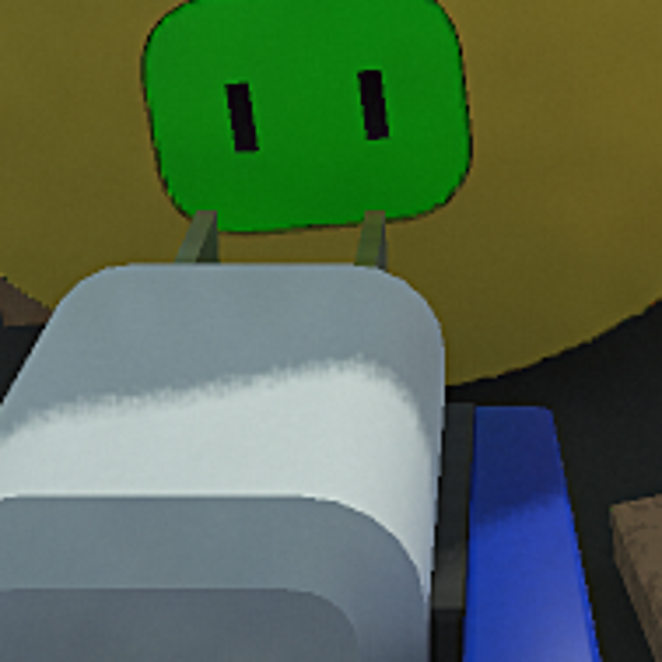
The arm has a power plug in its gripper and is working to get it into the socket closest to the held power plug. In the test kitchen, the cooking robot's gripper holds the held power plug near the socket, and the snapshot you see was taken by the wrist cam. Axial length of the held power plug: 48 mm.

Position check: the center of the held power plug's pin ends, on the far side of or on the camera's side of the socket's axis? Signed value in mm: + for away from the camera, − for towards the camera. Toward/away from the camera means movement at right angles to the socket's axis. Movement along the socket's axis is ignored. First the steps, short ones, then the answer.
Tip at [293, 246], socket at [307, 111]
Gap along the axis ≈ 31.6 mm
Pushed straight in, it lands at [338, 103]
Its miss has a component of 16.8 px towards the camera
Scale that way ≈ 9.81 px/mm
Offset = 16.8 / 9.81 = 1.7 mm
=> -1.7
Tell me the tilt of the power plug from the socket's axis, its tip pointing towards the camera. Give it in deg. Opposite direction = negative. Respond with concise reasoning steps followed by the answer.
If it were straight, the power plug would be seen about 26° from end-on
It's seen about 28° from end-on
Its rear end leans 28 - 26 = 2° away from the camera, so its tip points towards the camera
=> +2
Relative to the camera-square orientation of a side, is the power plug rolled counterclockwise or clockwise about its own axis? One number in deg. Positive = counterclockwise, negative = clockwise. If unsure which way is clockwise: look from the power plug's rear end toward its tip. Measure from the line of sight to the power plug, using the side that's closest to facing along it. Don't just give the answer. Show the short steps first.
Across its tip, its midline runs from [200, 246] to [386, 246]
Square to the camera, that would run from [202, 221] to [383, 270]
So it's rolled about 17° counterclockwise
=> +17
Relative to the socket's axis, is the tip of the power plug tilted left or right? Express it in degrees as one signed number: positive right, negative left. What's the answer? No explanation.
-1
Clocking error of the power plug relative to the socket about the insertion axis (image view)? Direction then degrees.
CW 6 deg
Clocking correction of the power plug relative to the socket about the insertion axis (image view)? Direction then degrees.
CCW 6 deg
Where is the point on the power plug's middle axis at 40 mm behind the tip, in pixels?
[190, 595]
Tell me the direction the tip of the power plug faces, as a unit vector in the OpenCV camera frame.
[0.00, -0.29, 0.96]
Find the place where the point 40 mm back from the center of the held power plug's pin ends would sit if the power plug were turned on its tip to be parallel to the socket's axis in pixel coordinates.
[188, 579]
